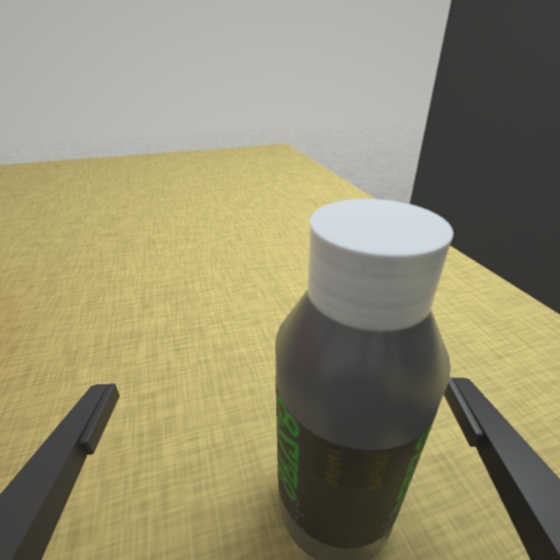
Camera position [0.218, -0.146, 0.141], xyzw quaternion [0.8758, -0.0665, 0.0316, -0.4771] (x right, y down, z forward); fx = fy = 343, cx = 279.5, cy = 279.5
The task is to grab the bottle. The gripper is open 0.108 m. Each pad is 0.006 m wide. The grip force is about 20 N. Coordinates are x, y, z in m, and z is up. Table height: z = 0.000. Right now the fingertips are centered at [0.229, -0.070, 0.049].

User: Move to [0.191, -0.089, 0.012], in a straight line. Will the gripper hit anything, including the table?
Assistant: Yes

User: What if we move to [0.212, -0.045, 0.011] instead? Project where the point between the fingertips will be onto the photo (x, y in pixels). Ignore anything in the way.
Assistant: [236, 403]

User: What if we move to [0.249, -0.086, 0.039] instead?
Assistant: [351, 441]

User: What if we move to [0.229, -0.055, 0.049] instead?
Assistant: [275, 354]

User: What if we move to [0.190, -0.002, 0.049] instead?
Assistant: [181, 284]

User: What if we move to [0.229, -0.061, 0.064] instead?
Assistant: [277, 337]

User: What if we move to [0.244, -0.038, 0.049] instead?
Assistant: [306, 321]

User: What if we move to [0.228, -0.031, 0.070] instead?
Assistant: [264, 272]
